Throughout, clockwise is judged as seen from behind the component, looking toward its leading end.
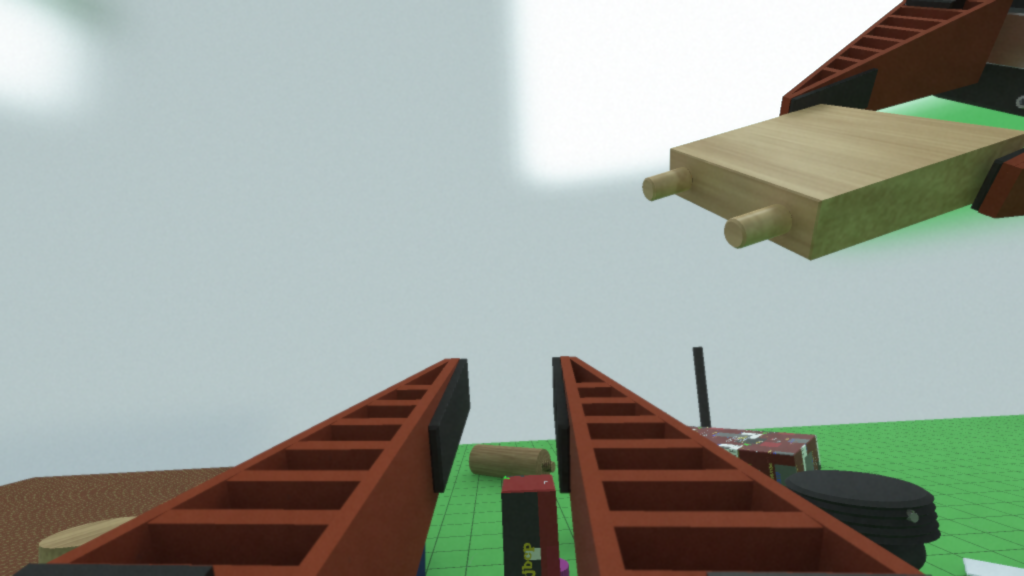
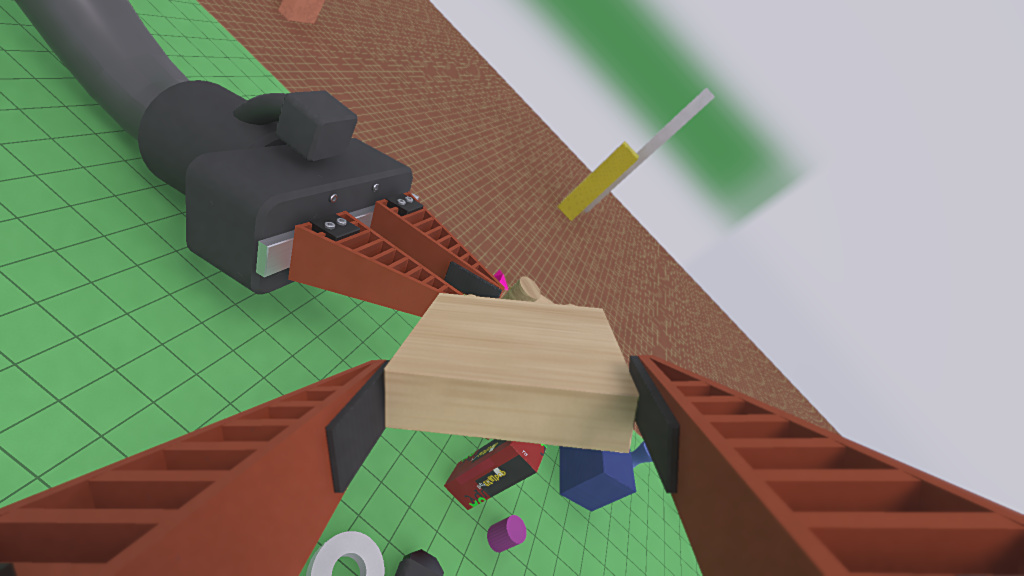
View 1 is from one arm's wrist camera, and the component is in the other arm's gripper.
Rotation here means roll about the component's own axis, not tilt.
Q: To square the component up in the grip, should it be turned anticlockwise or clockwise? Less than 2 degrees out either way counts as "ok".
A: Anticlockwise

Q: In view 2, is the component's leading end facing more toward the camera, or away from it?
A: Away
